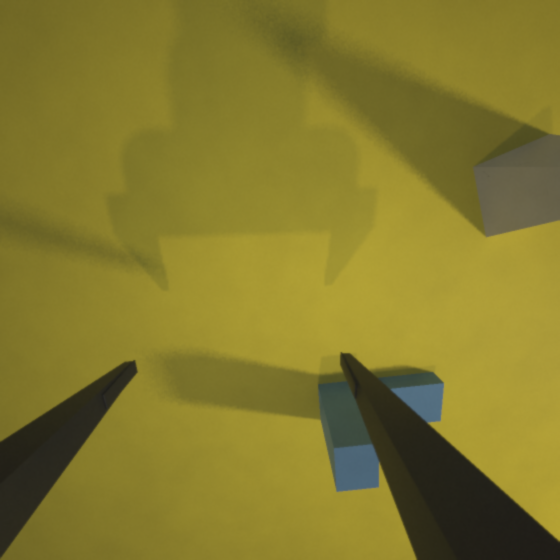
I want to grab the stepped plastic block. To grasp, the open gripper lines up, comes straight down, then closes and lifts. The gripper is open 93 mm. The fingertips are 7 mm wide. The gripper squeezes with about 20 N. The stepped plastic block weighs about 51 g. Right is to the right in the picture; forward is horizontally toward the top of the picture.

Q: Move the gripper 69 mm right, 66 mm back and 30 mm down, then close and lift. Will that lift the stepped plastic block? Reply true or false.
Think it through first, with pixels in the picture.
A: Open fingertips: (285, 424) and (426, 417)
Their height above the table: 18 mm
Way in: clear.
The fingers overlap it by 31 mm from their tips.
Width at the pads: 23 mm
Once gripped, the pads press on it head-on.
Weight: about 51 g
Center of mass: (364, 418), 14 mm horizontally from the middle of where it's gripped
The pads can hold that.
Answer: true

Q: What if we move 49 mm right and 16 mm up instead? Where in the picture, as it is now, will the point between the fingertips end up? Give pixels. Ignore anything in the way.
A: (356, 383)

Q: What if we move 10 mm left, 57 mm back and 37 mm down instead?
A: (234, 404)

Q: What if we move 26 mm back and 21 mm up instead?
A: (235, 449)
